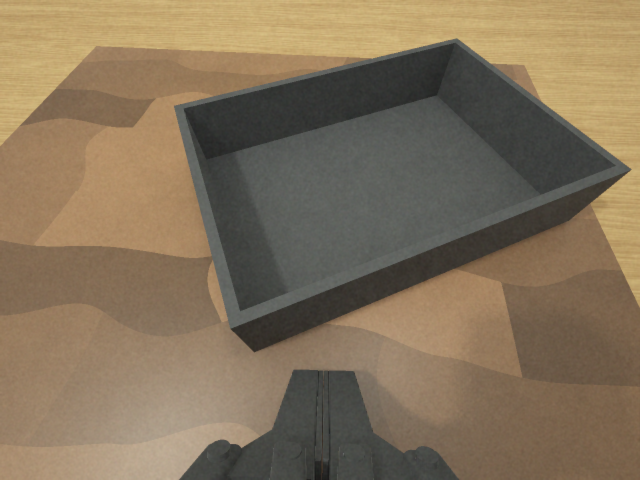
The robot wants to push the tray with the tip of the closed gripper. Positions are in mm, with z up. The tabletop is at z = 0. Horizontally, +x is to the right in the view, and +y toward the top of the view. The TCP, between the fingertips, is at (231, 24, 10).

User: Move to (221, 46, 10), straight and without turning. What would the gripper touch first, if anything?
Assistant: The tray
